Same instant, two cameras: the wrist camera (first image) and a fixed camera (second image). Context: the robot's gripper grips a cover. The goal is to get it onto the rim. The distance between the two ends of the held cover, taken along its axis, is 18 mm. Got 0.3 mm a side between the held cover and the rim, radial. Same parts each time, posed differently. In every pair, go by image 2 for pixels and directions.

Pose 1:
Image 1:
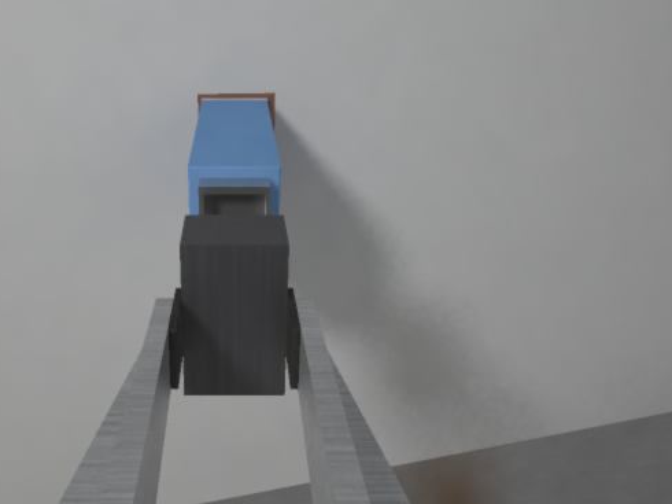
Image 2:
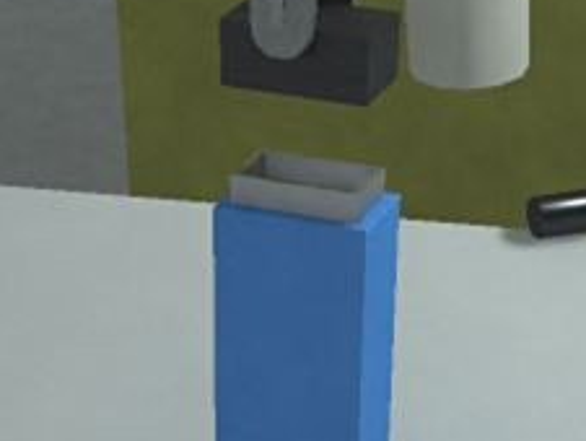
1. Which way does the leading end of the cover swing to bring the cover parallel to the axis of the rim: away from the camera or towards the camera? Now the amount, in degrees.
0°
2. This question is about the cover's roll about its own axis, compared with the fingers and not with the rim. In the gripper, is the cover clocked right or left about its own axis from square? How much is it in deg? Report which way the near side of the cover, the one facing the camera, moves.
0°
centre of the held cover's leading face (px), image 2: (309, 82)
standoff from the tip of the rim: 25.5 mm

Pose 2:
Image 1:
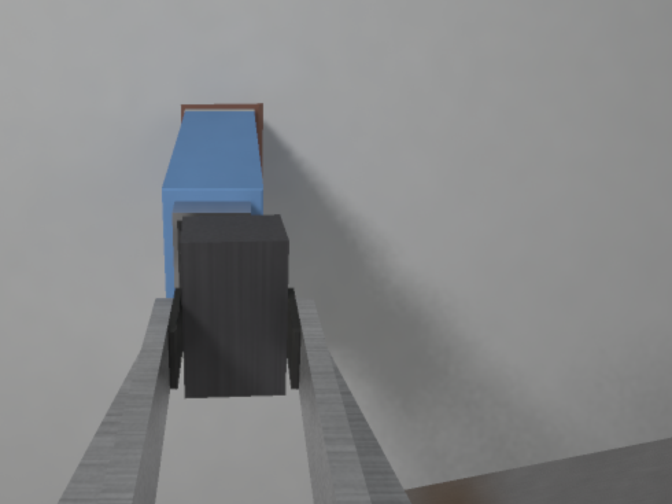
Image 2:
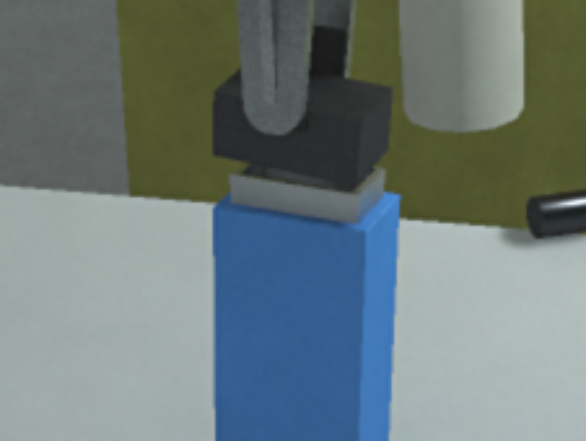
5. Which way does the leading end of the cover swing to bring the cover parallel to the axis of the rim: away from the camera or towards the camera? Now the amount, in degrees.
4° towards
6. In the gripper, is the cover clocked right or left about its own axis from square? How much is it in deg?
0°
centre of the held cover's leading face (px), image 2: (301, 153)
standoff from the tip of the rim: 7.1 mm

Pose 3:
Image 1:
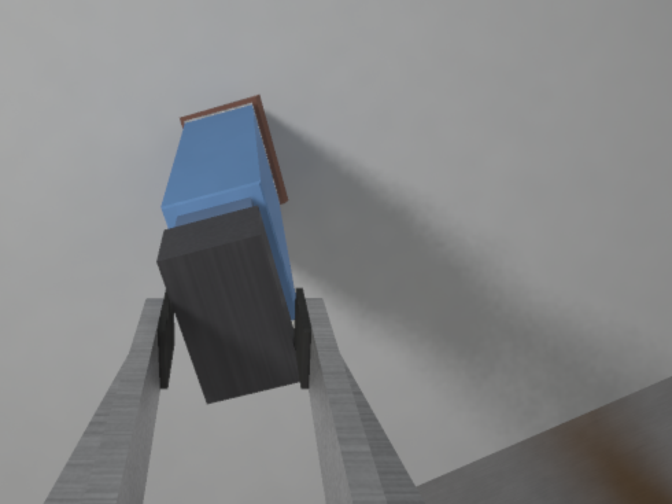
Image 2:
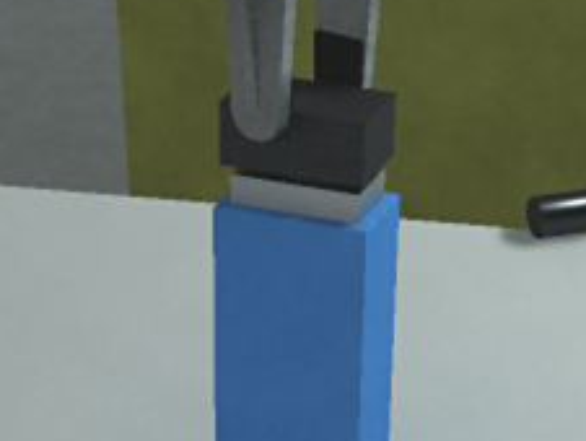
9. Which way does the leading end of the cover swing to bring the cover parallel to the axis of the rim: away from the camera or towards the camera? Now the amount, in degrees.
0°
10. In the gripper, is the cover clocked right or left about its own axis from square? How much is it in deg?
16° right
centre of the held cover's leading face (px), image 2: (307, 160)
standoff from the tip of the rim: 3.0 mm

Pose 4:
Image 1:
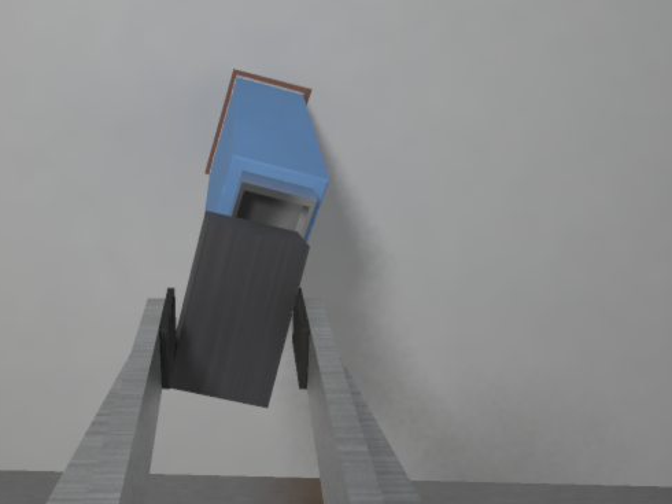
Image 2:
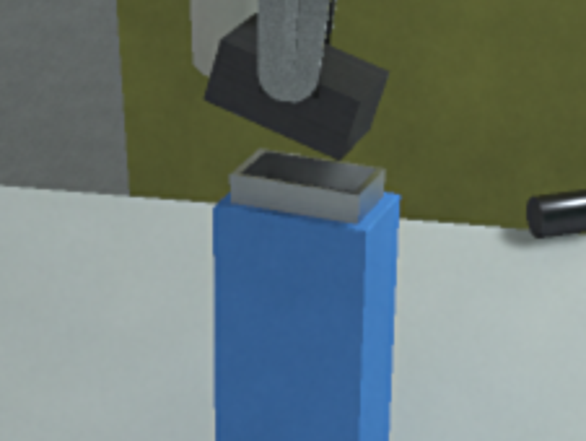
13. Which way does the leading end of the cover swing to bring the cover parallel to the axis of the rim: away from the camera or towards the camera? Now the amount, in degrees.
6° towards
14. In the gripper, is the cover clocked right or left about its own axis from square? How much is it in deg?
14° left
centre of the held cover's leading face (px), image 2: (287, 115)
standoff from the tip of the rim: 13.0 mm

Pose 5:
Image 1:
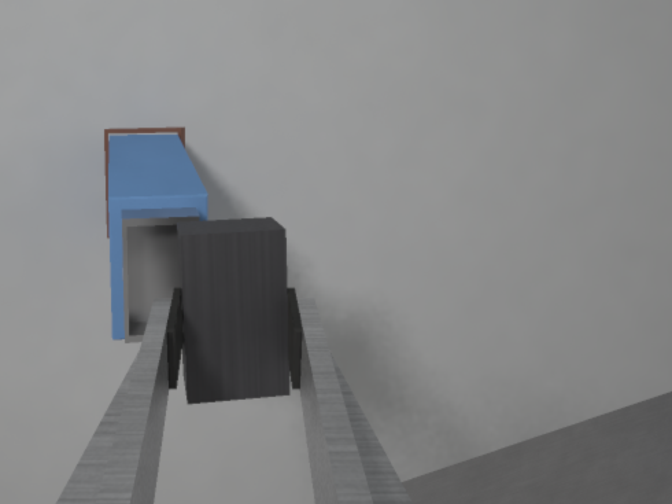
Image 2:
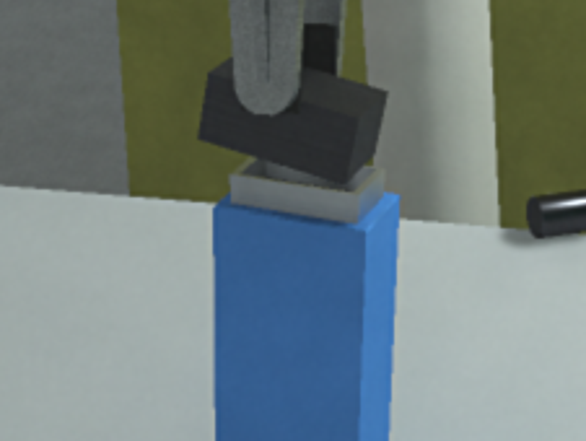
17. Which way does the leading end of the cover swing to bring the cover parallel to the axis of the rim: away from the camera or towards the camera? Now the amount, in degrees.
1° towards
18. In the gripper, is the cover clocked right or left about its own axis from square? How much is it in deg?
2° right
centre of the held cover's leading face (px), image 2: (287, 148)
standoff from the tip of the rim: 12.6 mm

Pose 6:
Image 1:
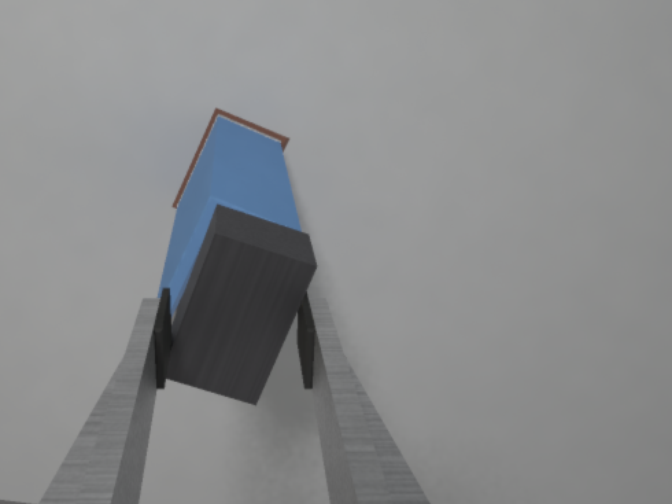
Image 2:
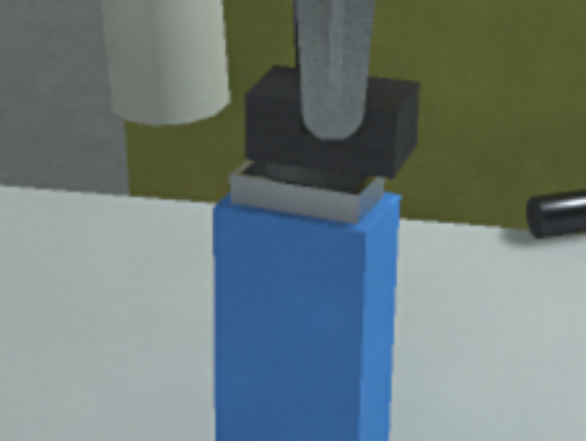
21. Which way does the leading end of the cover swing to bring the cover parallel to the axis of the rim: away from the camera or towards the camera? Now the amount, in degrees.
0°
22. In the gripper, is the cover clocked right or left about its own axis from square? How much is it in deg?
20° left
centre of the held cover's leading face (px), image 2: (331, 153)
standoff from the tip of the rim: 6.5 mm
